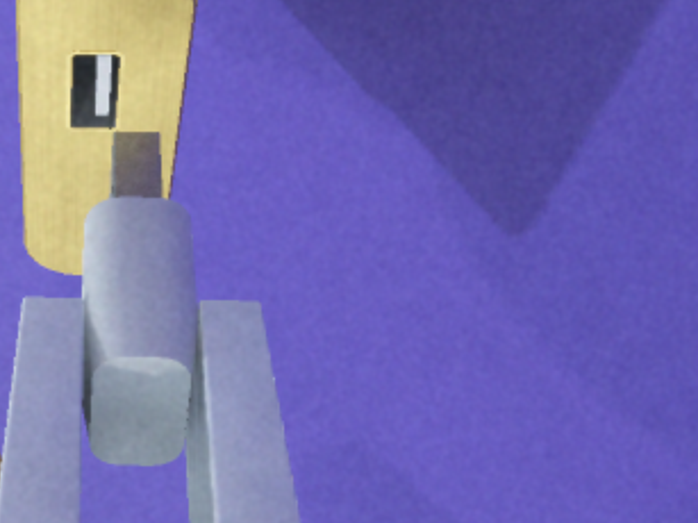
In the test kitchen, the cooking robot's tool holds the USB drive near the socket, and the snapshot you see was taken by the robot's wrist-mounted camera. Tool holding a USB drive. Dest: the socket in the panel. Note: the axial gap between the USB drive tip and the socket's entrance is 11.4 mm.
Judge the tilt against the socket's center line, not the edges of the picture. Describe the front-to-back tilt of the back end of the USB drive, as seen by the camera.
Leaning toward the camera

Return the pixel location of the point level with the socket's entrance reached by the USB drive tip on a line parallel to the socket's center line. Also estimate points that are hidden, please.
(133, 85)

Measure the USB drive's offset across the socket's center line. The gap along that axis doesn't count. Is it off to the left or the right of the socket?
right

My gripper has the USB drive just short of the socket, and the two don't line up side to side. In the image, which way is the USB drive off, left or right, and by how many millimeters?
Right, 4.0 mm

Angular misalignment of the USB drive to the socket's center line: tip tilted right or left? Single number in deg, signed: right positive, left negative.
-0.8

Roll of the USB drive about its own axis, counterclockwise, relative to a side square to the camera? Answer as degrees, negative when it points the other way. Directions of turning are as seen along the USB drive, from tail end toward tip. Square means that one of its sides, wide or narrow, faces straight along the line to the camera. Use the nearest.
-3.9

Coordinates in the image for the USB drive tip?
(133, 179)

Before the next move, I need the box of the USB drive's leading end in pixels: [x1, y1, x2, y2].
[108, 129, 160, 227]

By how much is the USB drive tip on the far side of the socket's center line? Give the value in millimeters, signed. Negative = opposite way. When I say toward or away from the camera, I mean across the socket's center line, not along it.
-1.2

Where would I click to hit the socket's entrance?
(94, 92)
